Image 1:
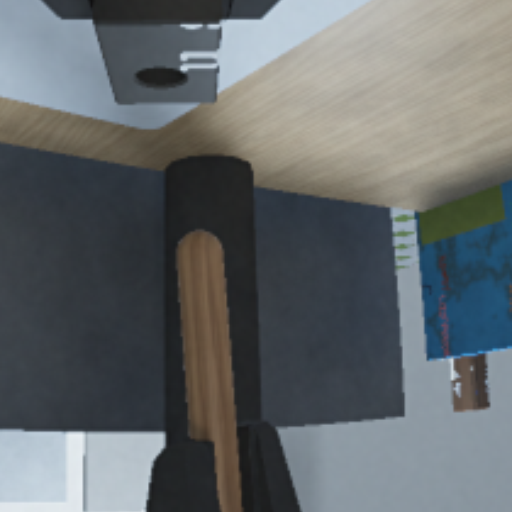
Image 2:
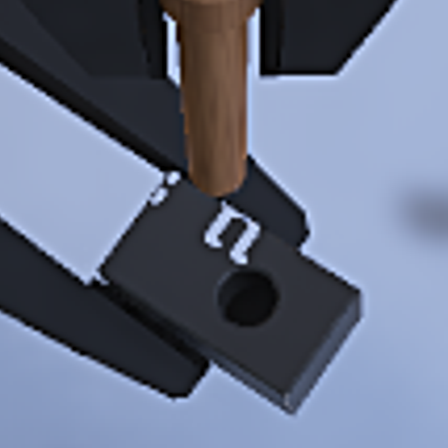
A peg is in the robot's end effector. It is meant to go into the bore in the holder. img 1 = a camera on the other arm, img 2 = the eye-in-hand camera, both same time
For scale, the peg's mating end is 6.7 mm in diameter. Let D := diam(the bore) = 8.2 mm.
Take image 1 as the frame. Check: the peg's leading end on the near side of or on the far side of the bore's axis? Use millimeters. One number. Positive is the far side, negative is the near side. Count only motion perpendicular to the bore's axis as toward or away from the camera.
-5.5

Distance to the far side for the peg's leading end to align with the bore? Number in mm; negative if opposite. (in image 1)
5.5
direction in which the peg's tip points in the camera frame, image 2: [-0.02, 0.35, 0.93]
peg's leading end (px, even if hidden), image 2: (217, 177)
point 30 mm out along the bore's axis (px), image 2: (222, 230)

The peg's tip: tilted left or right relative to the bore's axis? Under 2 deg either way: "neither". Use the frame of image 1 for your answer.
left

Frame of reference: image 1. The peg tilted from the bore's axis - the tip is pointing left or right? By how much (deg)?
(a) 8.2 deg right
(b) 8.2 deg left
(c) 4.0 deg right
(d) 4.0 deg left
d
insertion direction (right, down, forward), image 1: [0.00, -0.93, 0.36]
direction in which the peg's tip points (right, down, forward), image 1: [-0.07, -0.96, 0.28]
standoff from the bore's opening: 26.3 mm

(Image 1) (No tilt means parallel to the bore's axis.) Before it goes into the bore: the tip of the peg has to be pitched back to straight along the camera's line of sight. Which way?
Away from the lens

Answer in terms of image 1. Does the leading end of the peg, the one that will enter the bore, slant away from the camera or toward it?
toward
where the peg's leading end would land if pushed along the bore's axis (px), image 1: (196, 65)
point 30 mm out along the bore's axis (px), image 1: (159, 261)
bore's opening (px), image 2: (246, 296)
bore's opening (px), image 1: (160, 78)
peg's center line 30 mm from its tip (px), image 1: (213, 434)
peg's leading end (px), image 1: (197, 231)
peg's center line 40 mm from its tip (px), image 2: (211, 19)
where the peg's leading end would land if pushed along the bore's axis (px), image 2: (239, 242)

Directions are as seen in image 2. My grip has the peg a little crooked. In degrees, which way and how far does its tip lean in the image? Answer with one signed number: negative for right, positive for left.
5.8°
